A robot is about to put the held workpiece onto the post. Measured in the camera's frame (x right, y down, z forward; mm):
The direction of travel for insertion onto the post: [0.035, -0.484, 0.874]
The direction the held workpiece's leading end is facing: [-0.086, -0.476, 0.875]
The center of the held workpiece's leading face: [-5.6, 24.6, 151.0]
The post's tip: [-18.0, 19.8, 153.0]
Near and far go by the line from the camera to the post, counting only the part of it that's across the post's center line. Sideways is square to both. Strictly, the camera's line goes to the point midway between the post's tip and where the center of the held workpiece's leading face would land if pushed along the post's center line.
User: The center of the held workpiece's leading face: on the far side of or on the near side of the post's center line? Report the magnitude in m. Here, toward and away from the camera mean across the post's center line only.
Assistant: Far side, 0.0011 m
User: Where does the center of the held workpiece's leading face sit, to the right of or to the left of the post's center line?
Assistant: Right
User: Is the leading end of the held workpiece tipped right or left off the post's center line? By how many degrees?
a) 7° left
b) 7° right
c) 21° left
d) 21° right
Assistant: a
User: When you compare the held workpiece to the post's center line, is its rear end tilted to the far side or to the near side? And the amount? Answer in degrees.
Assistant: Near side, 2°
